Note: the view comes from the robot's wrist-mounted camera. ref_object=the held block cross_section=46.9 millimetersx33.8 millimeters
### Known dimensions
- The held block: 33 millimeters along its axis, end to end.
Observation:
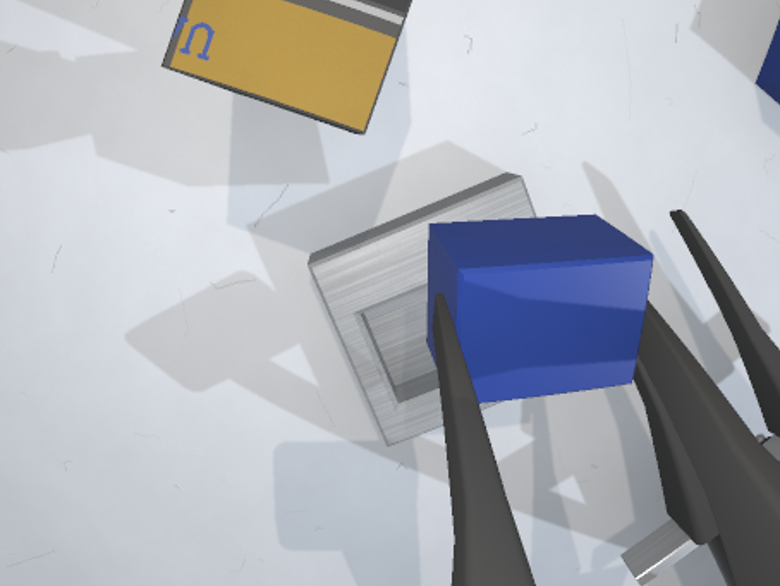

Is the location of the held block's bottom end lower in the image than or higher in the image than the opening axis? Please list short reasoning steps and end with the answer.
Leading end at (511, 277), opening at (446, 335)
Gap along the axis ≈ 46.1 mm
Pushed straight in, it lands at (476, 246)
Its miss has a component of 89.3 px toward the top of the picture
Scale that way ≈ 2.82 px/mm
Offset = 89.3 / 2.82 = 31.7 mm
=> higher
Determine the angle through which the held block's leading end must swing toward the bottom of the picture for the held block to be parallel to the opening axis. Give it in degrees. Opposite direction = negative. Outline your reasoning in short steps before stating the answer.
Leading end at (511, 277)
30 mm back along its center line: (551, 327)
If it were straight, that would be at (545, 308)
The difference has a component of 20.2 px toward the bottom of the picture
At about 4.28 px/mm, that's 20.2 / 4.28 = 4.7 mm
Its tail end leans asin(4.7 / 30) = 9° that way, so its leading end points toward the top of the picture
=> +9
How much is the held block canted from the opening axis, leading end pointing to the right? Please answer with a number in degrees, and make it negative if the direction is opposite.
-4
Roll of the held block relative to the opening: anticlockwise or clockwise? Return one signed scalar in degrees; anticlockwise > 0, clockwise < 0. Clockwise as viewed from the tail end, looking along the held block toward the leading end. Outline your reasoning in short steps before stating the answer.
Across its leading end, its midline runs from (430, 283) to (585, 271)
Matched to the opening, that would run from (434, 310) to (584, 245)
So it's rolled about 20° clockwise
=> -20
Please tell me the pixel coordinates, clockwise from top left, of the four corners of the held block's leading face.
(431, 225), (591, 216), (579, 323), (429, 337)
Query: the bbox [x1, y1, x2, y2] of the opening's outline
[360, 260, 527, 406]
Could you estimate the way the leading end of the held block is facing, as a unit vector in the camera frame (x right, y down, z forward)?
[-0.01, -0.33, 0.94]
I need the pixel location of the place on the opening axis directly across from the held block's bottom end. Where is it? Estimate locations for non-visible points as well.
(472, 387)
